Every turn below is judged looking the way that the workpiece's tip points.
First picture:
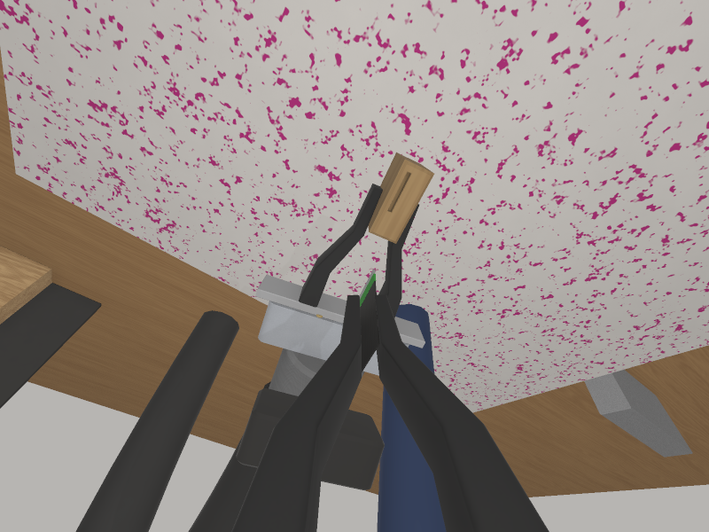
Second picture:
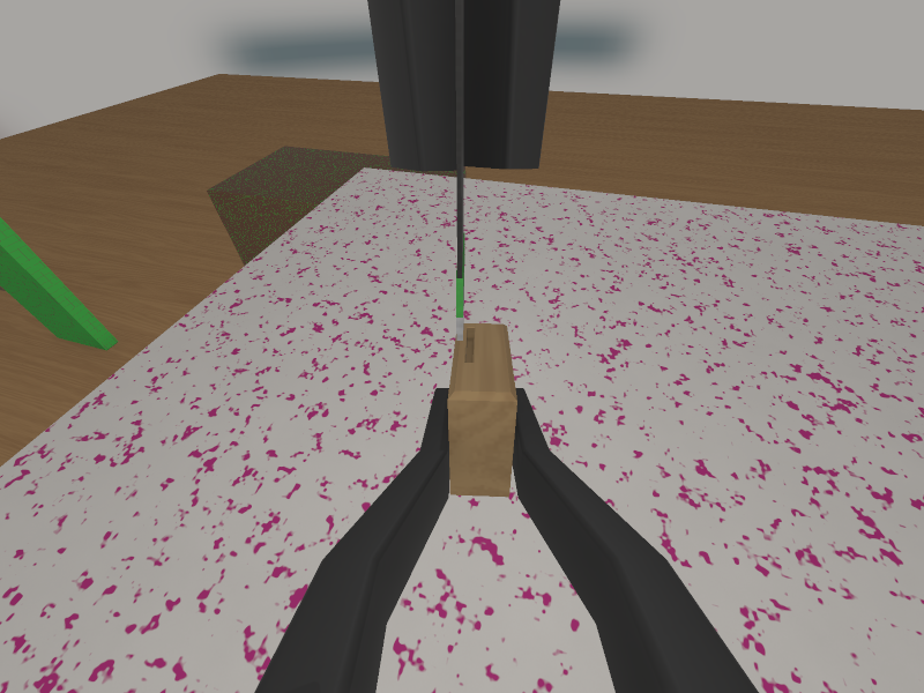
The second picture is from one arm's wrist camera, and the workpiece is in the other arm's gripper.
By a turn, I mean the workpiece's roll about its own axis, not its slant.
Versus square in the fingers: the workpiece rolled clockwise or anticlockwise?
clockwise
